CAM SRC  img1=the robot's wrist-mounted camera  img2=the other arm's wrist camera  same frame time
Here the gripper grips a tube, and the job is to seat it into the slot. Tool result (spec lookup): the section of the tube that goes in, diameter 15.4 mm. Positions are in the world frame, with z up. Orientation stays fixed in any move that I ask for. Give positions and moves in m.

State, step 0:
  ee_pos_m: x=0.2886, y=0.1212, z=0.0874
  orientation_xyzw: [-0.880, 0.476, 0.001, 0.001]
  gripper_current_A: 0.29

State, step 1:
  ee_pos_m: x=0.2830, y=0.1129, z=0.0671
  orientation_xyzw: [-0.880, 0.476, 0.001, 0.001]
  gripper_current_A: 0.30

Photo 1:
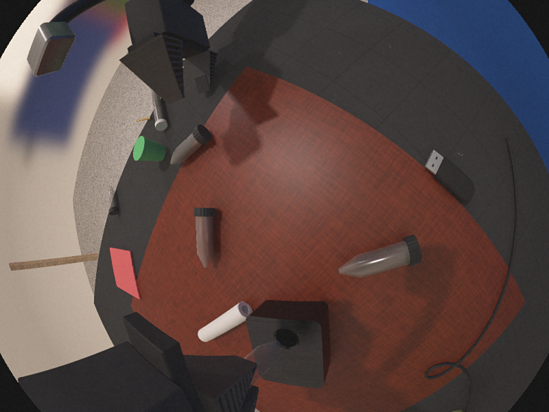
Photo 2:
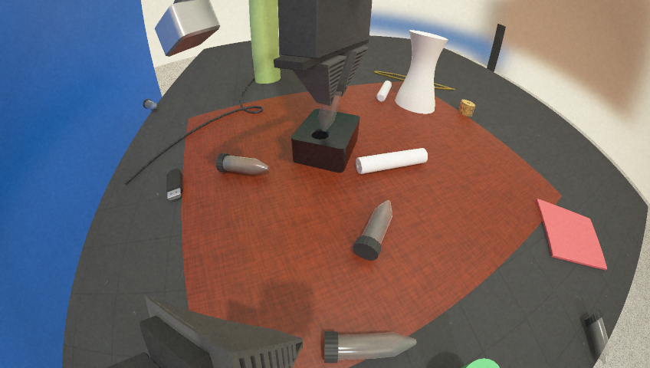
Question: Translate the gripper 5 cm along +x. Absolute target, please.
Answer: x=0.3330, y=0.1129, z=0.0671
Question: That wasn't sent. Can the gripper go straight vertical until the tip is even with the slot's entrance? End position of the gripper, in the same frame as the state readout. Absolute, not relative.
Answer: x=0.2830, y=0.1129, z=0.0620
